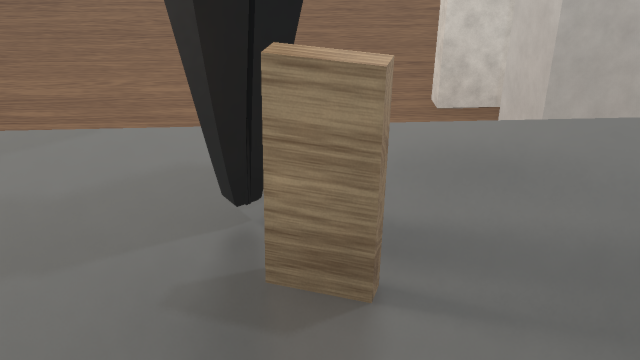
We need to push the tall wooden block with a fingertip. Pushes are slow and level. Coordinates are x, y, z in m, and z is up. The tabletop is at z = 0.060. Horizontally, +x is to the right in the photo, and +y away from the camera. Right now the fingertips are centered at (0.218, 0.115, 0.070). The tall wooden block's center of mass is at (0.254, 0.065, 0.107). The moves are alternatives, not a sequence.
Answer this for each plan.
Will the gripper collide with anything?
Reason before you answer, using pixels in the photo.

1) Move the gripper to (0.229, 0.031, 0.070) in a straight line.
Path of the gripper's tip: (241, 199) to (250, 318)
Height above the table: 0.010 m to 0.010 m
After 0.033 m, a finger hits the tall wooden block at (274, 42).
Answer: Yes

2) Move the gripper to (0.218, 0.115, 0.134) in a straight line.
Path of the gripper's tip: (241, 199) to (236, 60)
Height above the table: 0.010 m to 0.074 m
Nothing is in the way.
Answer: No

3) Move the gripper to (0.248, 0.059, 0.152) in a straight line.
Path of the gripper's tip: (241, 199) to (309, 64)
Height above the table: 0.010 m to 0.092 m
After 0.054 m, a finger hits the tall wooden block at (273, 43).
Answer: Yes
